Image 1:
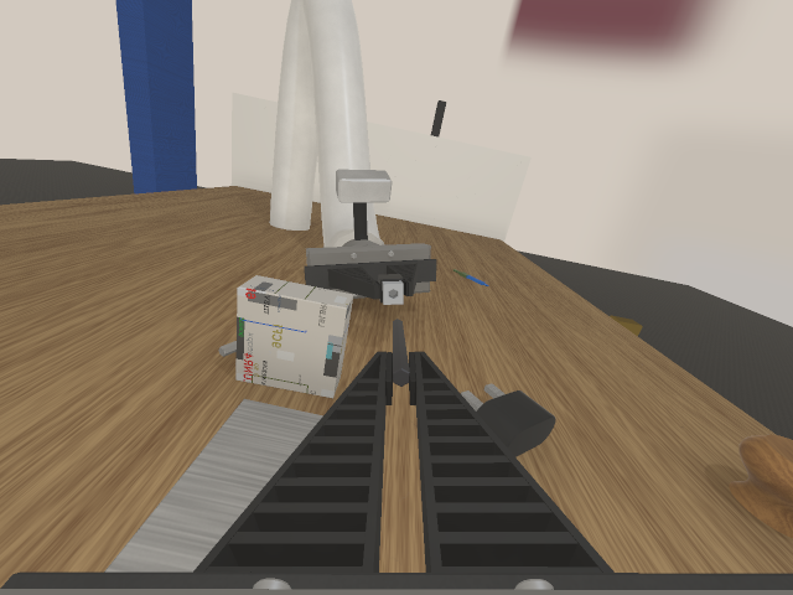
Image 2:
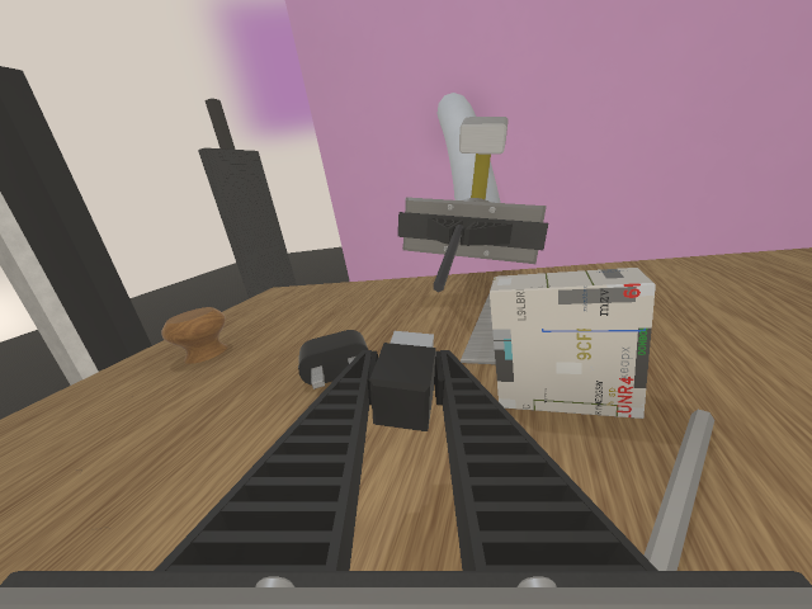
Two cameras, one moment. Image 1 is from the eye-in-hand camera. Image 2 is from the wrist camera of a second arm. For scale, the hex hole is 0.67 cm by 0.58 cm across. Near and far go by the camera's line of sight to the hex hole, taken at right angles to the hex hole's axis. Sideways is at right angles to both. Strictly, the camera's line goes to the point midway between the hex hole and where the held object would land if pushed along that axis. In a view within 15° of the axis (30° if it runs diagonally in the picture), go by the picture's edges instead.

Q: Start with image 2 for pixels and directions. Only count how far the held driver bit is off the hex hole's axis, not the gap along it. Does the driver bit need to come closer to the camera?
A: Yes.
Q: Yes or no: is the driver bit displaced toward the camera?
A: No
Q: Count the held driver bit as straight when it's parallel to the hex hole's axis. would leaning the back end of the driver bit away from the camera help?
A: yes
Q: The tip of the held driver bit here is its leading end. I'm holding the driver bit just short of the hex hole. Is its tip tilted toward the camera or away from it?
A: Away from the camera.
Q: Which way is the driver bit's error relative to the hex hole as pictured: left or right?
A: Right
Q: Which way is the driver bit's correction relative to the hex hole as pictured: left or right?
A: Left
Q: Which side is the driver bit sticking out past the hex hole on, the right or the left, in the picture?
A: right
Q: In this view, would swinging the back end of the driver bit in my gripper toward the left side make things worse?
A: No
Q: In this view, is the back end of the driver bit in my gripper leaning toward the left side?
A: No
